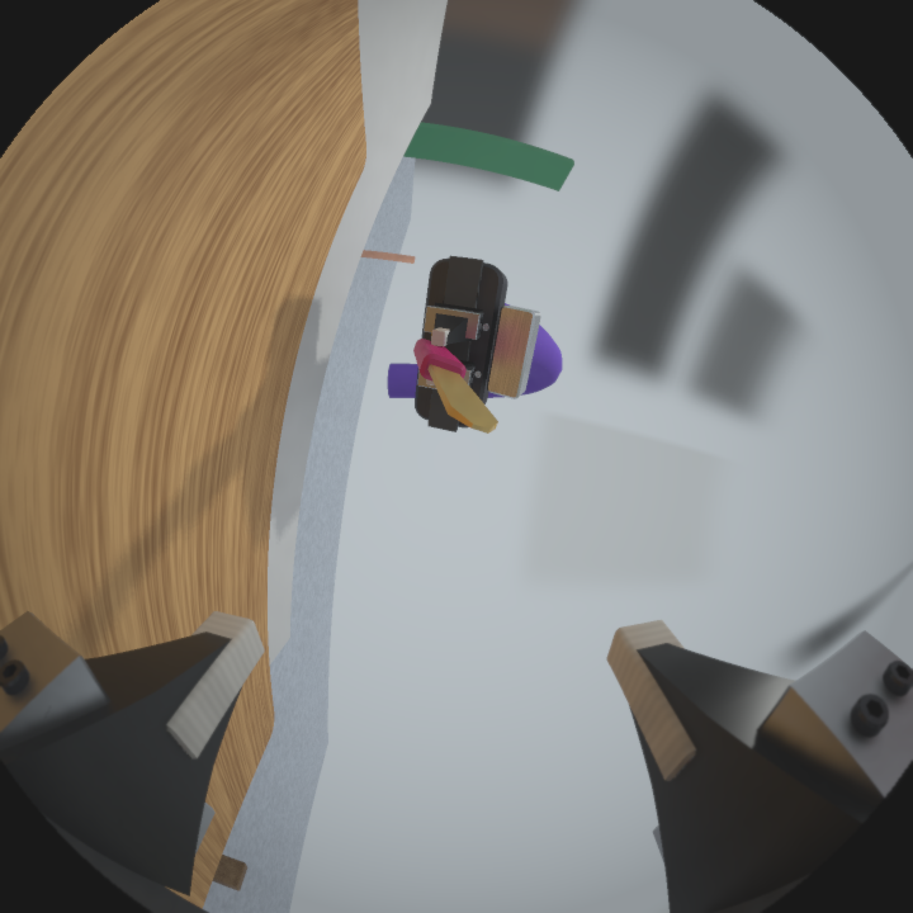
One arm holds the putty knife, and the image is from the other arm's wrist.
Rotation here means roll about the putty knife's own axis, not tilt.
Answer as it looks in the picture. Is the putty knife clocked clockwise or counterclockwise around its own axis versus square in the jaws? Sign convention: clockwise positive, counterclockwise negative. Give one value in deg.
14

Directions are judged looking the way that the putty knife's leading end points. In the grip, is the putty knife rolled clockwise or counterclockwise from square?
counterclockwise

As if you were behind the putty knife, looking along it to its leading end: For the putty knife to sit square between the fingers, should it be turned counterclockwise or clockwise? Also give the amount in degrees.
14 degrees clockwise

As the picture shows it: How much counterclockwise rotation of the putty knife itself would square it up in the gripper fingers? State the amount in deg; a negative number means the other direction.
14
